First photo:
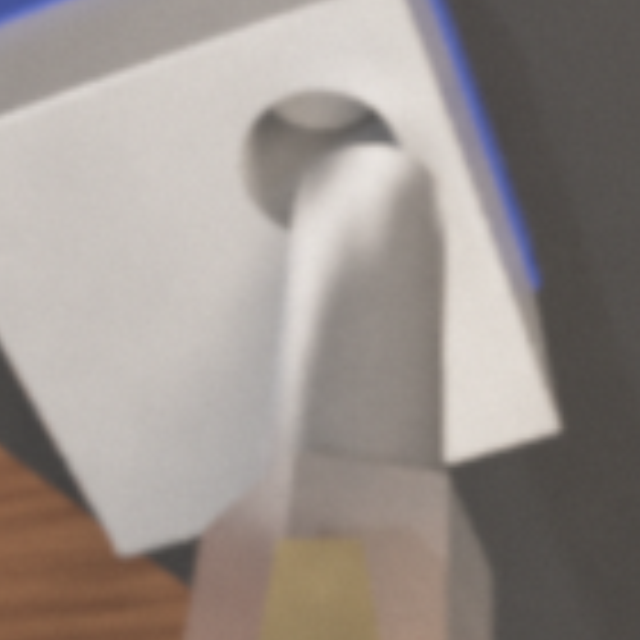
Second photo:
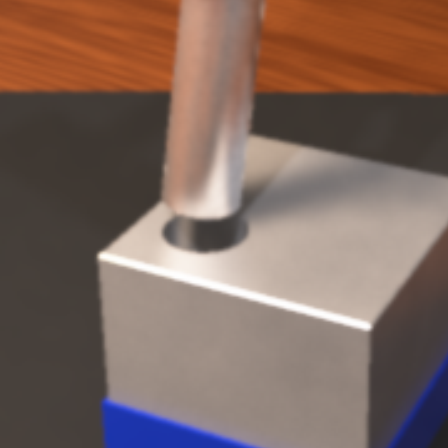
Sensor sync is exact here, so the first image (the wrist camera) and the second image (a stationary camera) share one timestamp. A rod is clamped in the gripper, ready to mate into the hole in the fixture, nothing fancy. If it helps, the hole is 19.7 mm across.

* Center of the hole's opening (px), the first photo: [321, 164]
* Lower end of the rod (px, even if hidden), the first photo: [371, 205]
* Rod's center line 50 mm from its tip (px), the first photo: [351, 506]
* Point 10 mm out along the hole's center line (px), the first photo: [320, 202]
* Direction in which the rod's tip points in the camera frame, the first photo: [0.06, -0.65, 0.76]
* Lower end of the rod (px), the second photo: [200, 203]
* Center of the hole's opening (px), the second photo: [205, 230]
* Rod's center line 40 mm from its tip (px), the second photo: [219, 39]
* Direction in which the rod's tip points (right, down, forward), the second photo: [-0.12, 0.91, 0.39]
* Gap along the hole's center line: 3.2 mm
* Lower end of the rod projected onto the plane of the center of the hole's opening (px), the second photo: [201, 215]
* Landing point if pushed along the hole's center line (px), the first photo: [371, 193]
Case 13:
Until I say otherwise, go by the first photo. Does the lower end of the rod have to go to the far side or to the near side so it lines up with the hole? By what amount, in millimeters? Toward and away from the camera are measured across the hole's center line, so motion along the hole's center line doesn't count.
Near side, 3.9 mm
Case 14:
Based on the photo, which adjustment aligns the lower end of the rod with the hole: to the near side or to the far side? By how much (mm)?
Near side, 3.9 mm
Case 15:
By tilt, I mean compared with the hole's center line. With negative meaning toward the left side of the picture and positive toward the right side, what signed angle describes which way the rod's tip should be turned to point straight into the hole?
-3°
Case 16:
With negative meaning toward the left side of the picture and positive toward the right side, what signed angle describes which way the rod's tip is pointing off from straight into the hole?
+3°
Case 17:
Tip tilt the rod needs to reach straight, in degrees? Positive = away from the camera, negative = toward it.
+7°
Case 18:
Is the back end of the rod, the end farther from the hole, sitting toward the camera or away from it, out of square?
Away from it
